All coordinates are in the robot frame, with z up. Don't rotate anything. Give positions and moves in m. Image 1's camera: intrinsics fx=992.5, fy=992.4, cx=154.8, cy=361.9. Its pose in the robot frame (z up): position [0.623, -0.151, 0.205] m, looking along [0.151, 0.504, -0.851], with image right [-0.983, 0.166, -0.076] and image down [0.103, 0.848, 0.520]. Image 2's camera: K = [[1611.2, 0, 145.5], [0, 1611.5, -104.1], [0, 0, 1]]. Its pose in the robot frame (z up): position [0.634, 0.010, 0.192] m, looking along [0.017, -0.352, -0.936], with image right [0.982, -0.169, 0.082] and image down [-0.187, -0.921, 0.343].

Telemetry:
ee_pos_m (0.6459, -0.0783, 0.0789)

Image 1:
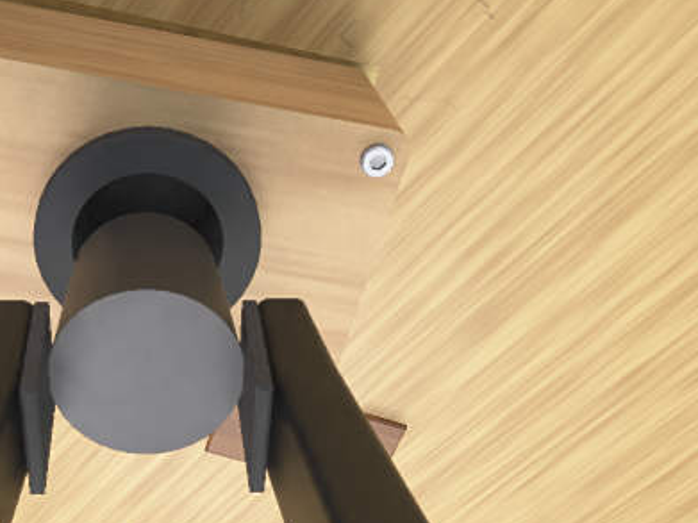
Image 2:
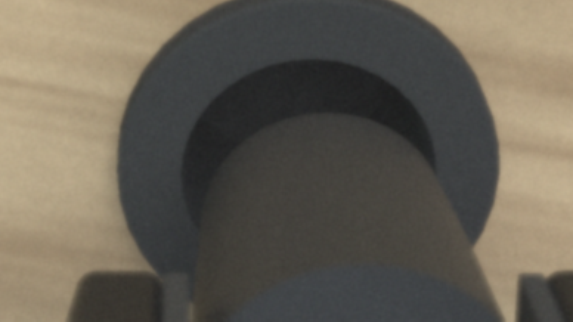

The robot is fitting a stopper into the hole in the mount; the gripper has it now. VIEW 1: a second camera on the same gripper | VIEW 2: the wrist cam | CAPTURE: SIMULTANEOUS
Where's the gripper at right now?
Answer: (0.6459, -0.0783, 0.0789)
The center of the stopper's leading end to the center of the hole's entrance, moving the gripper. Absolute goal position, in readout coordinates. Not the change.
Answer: (0.6463, -0.0794, 0.0678)
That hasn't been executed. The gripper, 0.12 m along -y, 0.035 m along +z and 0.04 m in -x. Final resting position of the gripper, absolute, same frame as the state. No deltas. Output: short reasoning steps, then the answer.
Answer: Now at (0.6459, -0.0783, 0.0789)
Move by (-0.0400, -0.1200, 0.0350)
x: 0.6459 - 0.0400 = 0.6059
y: -0.0783 - 0.1200 = -0.1983
z: 0.0789 + 0.0350 = 0.1139
So: (0.6059, -0.1983, 0.1139)
